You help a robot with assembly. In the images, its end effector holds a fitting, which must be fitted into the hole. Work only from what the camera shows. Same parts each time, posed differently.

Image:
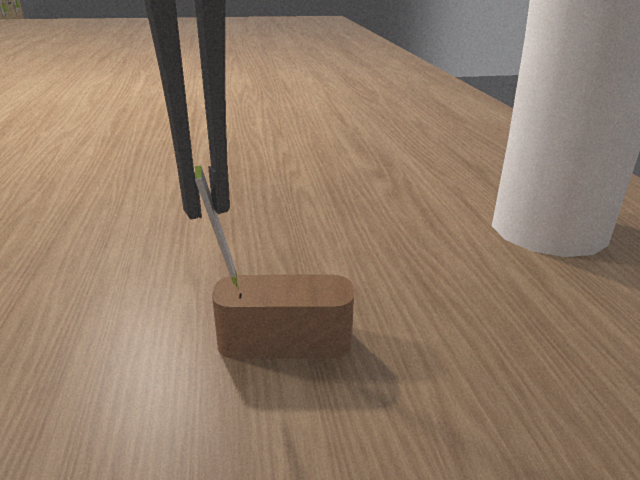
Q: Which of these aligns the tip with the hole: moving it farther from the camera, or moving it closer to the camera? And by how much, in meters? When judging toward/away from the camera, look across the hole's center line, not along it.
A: farther, 0.0054 m

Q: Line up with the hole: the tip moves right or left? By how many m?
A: right, 0.0007 m

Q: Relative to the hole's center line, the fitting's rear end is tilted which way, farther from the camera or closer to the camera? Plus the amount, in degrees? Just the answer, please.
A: closer, 21°

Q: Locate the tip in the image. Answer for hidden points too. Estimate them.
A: x=238, y=288

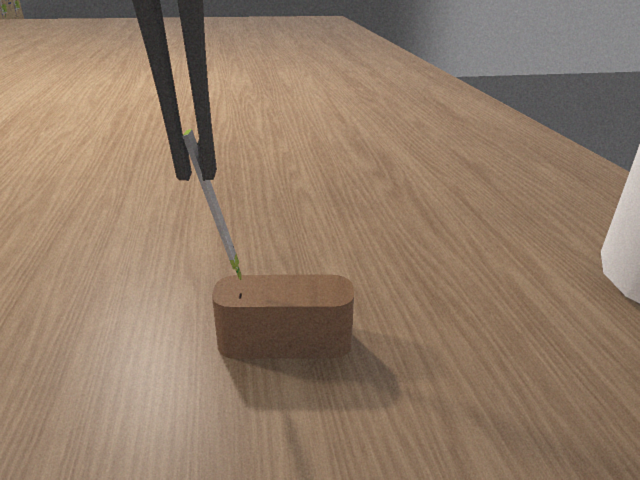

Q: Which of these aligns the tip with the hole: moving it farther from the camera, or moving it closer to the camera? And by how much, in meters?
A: closer, 0.0005 m

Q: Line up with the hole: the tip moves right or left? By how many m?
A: left, 0.0009 m

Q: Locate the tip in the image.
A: x=241, y=279

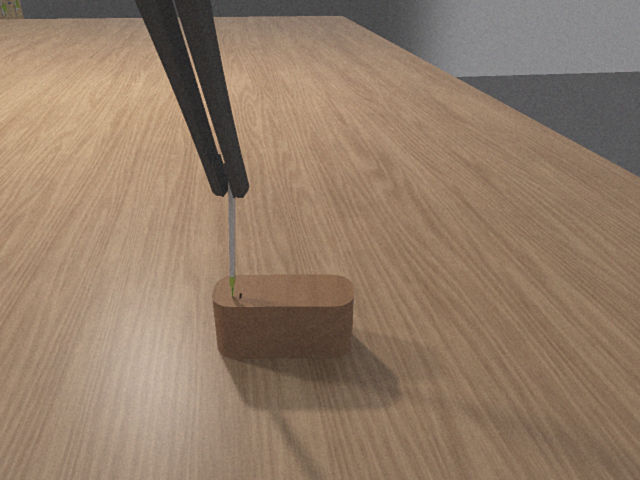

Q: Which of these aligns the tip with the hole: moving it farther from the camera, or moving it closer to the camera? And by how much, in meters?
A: farther, 0.0006 m

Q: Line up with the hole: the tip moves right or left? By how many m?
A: right, 0.0035 m

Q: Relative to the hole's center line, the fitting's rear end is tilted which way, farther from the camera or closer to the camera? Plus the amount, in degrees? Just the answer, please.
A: 0°

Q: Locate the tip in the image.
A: x=232, y=297

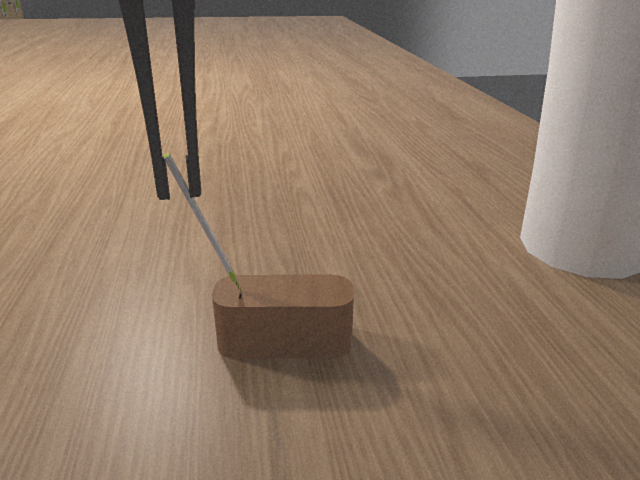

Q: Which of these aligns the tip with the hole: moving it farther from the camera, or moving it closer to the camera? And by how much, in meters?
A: closer, 0.0036 m

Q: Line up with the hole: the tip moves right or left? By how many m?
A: left, 0.0005 m

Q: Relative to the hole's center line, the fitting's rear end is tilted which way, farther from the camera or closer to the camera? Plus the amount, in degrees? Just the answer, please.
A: farther, 5°

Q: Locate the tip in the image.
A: x=241, y=290

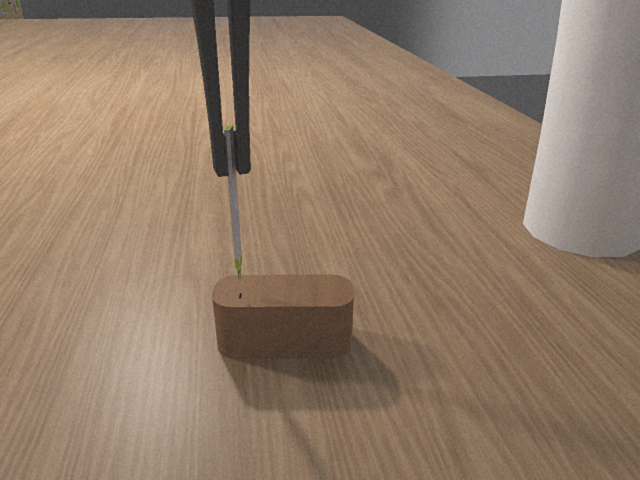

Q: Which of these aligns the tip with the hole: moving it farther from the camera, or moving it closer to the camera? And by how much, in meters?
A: closer, 0.0011 m

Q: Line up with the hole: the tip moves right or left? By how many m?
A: left, 0.0003 m

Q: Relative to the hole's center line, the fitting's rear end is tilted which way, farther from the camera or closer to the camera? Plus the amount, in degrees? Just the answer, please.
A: farther, 1°

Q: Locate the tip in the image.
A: x=239, y=280

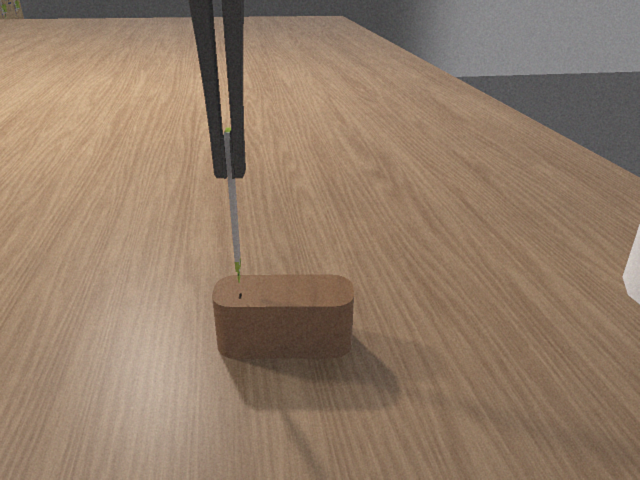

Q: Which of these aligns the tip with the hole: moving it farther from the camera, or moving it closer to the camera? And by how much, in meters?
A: 0.0000 m

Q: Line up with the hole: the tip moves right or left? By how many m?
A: 0.0000 m

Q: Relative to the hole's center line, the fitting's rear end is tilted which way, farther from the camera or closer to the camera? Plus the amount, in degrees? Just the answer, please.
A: 0°

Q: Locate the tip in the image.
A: x=239, y=282

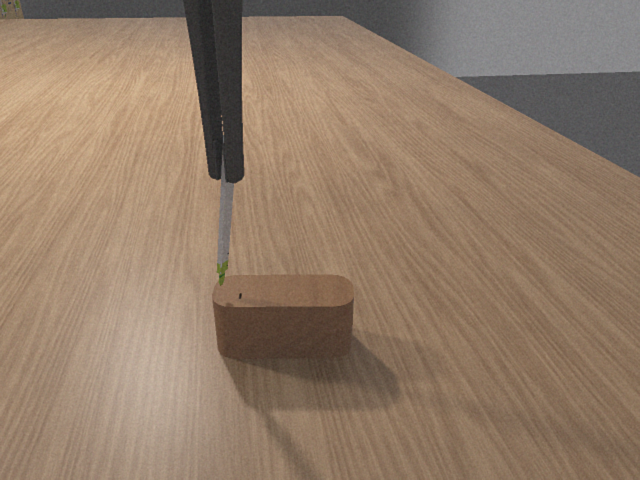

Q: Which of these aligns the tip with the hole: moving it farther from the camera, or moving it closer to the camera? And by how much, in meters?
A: closer, 0.0019 m

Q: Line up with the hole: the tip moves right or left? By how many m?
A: right, 0.0082 m

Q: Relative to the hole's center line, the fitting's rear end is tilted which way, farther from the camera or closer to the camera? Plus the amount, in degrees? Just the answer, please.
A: 0°

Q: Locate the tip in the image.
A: x=221, y=285

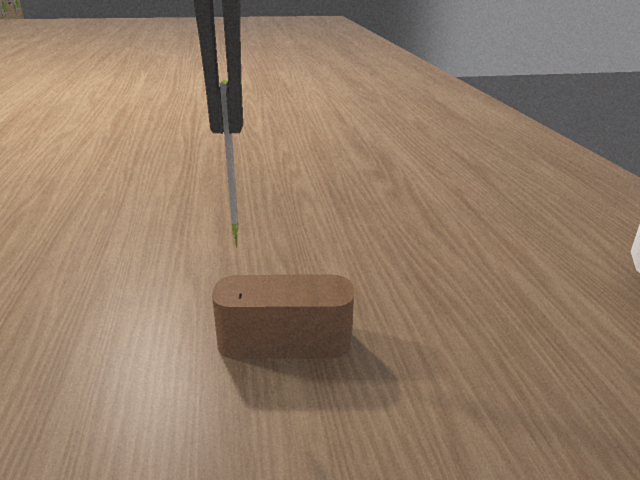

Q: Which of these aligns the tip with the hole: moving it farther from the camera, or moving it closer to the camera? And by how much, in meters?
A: closer, 0.0002 m

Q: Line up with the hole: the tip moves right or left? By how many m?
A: 0.0000 m

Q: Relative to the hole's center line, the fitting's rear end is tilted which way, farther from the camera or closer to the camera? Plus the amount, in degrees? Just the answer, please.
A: 0°

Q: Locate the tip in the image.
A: x=236, y=246
